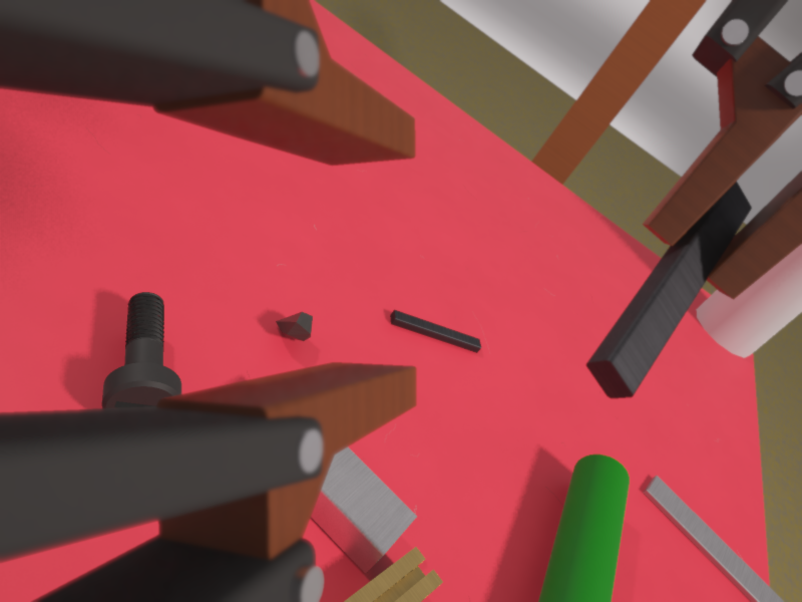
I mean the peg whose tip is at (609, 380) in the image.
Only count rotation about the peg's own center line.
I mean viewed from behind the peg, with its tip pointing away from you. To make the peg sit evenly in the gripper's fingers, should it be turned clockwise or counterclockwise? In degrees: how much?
clockwise, 21.8 deg

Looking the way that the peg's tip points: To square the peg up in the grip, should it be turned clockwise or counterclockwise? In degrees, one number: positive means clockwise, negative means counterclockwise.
21.8
